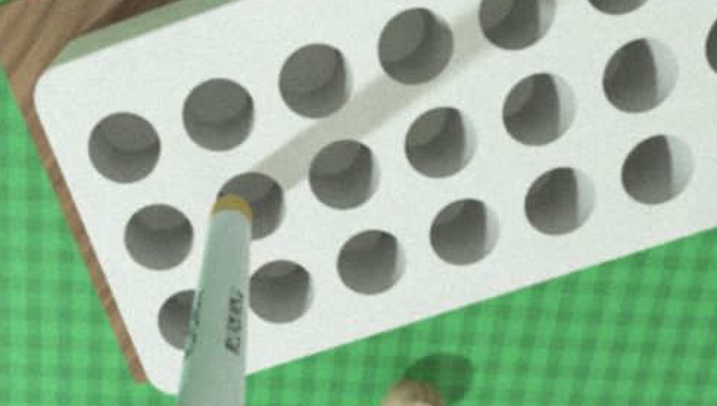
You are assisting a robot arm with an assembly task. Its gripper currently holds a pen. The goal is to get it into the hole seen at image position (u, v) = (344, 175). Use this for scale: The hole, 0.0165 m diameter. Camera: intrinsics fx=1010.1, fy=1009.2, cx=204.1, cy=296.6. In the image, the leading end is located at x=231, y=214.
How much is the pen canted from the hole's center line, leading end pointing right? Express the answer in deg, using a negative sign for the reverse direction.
+3
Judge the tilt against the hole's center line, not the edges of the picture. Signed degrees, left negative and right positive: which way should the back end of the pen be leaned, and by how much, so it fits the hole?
+3°
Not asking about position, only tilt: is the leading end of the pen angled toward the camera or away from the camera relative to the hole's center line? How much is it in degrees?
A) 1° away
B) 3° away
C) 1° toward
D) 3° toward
B
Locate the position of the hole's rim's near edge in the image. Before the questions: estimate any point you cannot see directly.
x=335, y=141
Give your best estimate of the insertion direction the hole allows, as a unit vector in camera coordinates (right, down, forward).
[-0.01, -0.38, 0.92]
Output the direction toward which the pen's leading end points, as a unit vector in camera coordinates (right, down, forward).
[0.05, -0.34, 0.94]
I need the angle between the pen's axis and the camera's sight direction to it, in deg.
15
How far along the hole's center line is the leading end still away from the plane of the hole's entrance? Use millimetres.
7 mm
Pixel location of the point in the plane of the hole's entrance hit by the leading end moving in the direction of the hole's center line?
x=230, y=205
